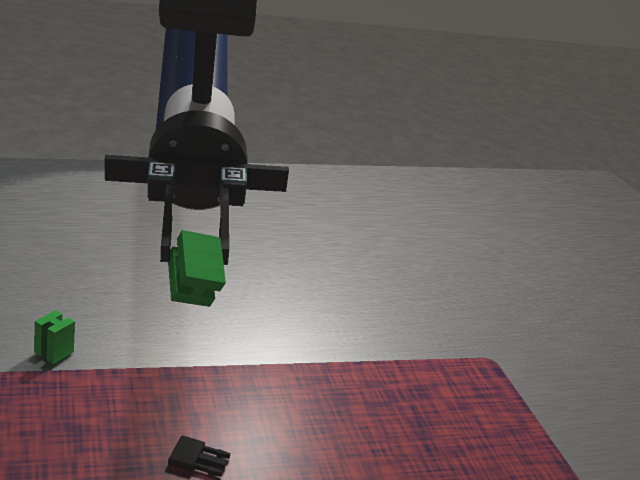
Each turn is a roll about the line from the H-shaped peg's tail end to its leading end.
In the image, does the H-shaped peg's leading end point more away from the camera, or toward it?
toward
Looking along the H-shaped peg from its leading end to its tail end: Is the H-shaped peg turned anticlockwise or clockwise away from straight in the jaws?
clockwise
